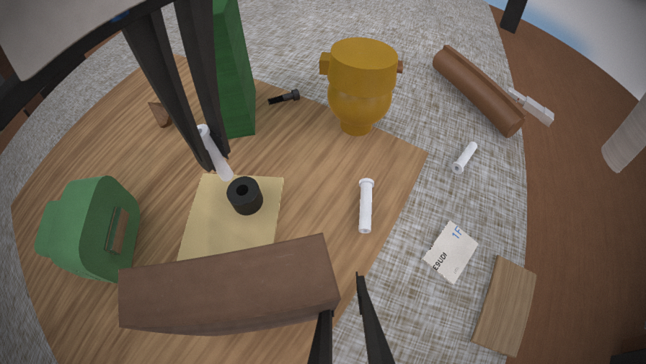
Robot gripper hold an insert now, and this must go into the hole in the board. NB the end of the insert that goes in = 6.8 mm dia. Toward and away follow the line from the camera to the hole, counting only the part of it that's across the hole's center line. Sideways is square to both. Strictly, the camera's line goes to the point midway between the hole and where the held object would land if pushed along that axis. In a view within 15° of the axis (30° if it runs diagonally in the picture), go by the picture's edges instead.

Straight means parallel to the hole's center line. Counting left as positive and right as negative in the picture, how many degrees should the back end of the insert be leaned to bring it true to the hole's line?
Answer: -5°

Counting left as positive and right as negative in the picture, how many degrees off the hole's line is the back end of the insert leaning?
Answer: 5°

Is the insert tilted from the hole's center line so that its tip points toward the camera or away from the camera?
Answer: toward

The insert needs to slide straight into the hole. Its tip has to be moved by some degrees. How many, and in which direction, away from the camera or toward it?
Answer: 4 degrees, away from the camera.

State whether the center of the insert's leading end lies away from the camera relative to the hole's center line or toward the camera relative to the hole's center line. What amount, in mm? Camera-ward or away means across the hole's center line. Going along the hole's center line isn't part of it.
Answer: 1 mm toward

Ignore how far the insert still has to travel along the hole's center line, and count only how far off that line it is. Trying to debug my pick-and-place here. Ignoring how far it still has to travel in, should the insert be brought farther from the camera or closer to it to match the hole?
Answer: Farther
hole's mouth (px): [242, 190]
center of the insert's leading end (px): [227, 175]
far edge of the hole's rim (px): [239, 185]
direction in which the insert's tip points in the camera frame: [0.12, 0.55, 0.83]
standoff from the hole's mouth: 19 mm
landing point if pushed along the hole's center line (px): [237, 194]
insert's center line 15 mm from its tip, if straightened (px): [217, 157]
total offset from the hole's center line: 4 mm
